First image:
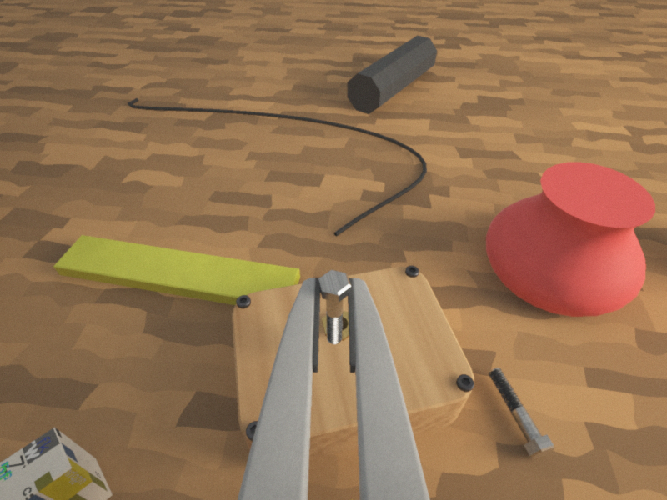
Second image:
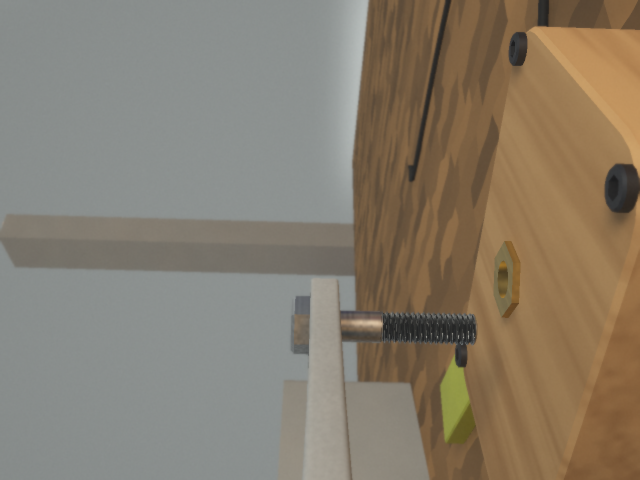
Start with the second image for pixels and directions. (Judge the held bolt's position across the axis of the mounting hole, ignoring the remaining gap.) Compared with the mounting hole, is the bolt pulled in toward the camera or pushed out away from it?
Pulled in
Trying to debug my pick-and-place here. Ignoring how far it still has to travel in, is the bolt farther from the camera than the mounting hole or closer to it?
Closer
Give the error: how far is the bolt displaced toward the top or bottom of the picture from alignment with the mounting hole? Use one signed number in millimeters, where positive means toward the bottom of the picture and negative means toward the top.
+9.6 mm
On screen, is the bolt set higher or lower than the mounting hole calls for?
lower
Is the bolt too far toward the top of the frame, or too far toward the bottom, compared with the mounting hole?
Too far toward the bottom
